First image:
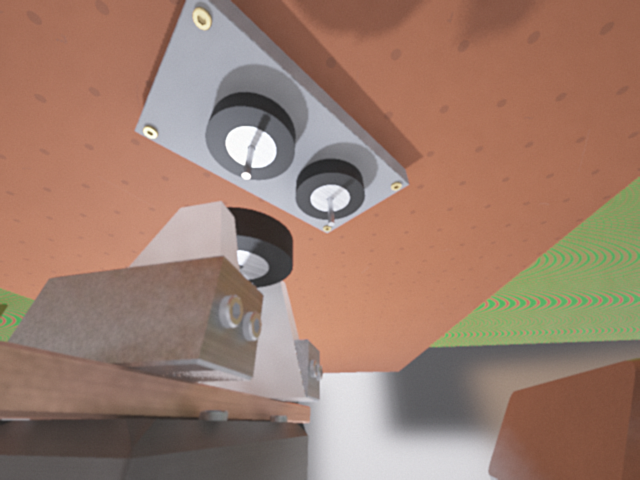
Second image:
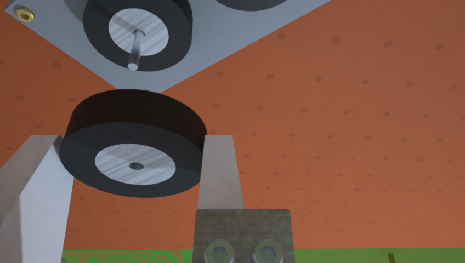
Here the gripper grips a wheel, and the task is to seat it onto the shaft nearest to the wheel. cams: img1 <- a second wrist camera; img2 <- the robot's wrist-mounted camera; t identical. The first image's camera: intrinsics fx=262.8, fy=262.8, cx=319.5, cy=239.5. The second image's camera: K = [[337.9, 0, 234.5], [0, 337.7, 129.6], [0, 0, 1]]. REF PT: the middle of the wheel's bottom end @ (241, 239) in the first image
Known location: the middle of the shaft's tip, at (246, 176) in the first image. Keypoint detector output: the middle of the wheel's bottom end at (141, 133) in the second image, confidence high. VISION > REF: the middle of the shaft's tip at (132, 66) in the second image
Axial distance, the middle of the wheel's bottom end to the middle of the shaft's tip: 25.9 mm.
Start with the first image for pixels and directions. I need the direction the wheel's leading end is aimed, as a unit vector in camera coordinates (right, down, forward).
[-0.05, -0.83, 0.55]
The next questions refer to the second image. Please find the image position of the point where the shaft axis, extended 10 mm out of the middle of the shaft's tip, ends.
(128, 89)
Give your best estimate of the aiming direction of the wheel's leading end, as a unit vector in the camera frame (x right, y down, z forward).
[-0.03, -0.79, 0.61]
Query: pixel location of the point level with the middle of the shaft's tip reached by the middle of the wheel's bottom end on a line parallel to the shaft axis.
(151, 68)
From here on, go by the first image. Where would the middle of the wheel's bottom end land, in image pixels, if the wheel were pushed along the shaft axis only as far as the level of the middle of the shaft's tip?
(250, 186)
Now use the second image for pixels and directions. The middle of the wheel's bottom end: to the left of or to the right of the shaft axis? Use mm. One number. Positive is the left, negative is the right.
-5.7
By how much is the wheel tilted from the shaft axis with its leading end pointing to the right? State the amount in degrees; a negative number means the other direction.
1
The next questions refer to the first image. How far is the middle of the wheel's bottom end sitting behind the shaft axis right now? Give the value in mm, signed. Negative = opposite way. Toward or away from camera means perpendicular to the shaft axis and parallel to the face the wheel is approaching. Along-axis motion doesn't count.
5.3
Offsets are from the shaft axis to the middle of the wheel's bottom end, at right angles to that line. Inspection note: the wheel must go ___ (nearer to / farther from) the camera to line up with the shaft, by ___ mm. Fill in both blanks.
Nearer to, 5.3 mm
